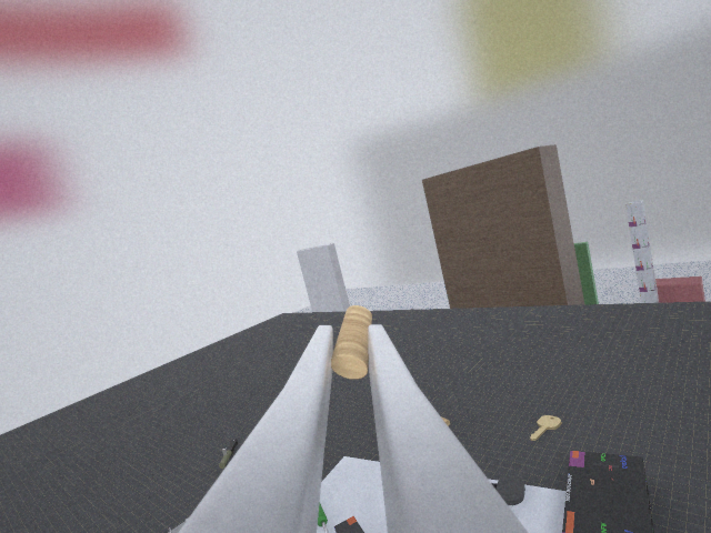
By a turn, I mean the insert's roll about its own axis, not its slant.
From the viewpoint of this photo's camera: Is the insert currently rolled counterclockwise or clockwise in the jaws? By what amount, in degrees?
clockwise, 16.5°
